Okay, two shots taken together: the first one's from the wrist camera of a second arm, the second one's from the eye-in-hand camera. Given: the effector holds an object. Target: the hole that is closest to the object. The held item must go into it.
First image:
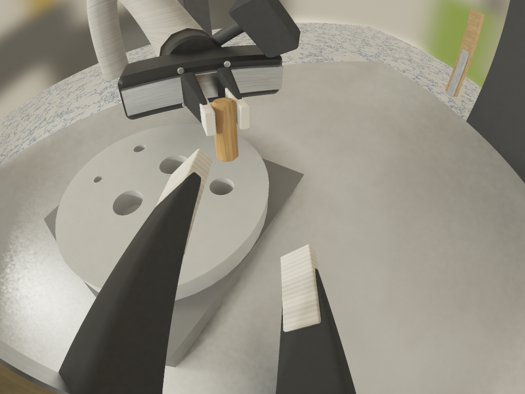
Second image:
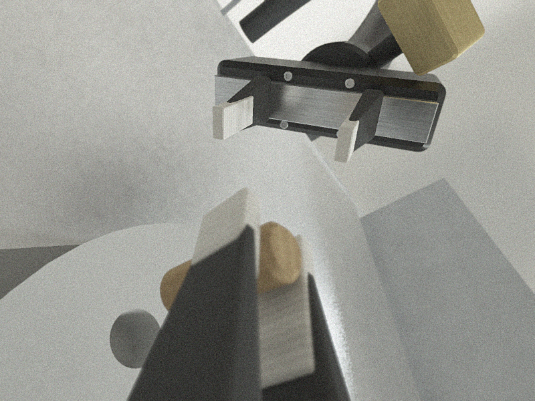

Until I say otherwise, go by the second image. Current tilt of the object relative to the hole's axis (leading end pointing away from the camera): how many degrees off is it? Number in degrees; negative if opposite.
+4
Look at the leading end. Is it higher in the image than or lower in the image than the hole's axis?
higher
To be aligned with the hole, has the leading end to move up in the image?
no
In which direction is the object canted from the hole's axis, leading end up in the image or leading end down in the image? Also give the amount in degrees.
4° up
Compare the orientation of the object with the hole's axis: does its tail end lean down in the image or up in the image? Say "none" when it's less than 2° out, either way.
down
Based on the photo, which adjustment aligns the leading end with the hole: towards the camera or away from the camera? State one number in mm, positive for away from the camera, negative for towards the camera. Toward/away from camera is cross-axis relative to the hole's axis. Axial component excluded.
+2
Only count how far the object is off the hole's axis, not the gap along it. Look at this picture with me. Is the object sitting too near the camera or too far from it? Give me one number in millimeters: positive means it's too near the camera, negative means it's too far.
+2 mm
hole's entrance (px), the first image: (221, 186)
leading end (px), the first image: (227, 157)
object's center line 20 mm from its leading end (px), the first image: (225, 127)
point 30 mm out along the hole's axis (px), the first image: (217, 150)
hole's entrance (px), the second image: (137, 337)
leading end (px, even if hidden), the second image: (178, 293)
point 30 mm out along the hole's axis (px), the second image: (204, 305)
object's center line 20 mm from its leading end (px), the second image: (231, 271)
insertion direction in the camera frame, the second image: [-0.76, 0.47, 0.46]
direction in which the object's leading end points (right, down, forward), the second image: [-0.75, 0.40, 0.53]
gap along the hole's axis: 25 mm
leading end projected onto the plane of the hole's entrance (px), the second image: (125, 321)
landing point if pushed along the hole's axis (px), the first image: (230, 187)
